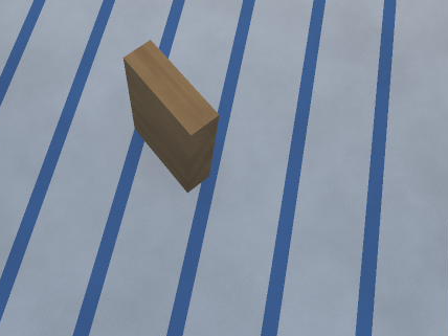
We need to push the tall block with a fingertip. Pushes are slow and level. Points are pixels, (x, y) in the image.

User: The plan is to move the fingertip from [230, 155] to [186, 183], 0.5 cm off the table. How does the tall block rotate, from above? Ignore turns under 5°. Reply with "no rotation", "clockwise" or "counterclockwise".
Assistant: clockwise
